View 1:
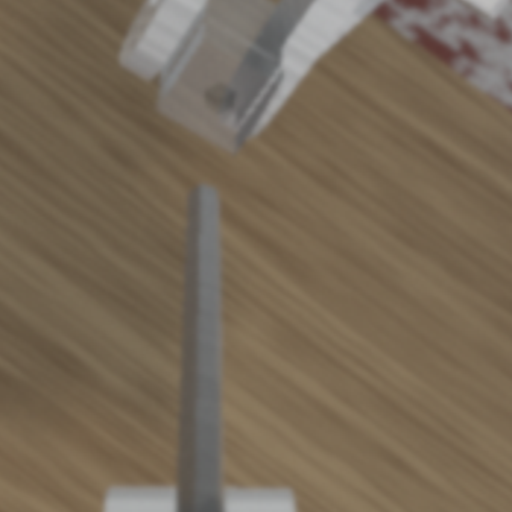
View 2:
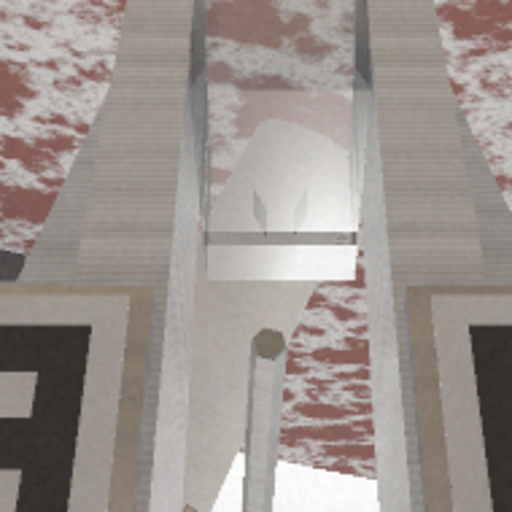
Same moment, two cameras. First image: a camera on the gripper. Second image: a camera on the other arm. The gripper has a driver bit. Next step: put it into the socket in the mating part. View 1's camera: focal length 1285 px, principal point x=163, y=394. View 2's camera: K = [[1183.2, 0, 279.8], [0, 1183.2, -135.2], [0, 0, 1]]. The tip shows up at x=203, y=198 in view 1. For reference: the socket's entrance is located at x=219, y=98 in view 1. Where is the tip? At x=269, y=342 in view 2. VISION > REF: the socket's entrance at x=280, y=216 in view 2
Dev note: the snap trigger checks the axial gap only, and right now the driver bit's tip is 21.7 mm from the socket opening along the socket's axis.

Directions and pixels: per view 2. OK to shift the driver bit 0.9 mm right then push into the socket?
Not yet. Swing the driver bit's rear end 3° right and 7° away from the camera, pivoting on its tip. Turn it 13° clockwise, as seen from its rear end. Then make that move, and guide it straight in.
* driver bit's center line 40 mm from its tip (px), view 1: x=201, y=424
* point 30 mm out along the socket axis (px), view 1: x=212, y=245
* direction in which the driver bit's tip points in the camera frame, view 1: [0.03, -0.52, 0.85]
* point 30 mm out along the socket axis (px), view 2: x=280, y=388
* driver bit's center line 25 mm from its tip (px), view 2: x=258, y=484
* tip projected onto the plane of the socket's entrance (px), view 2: x=267, y=210
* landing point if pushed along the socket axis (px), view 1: x=209, y=97
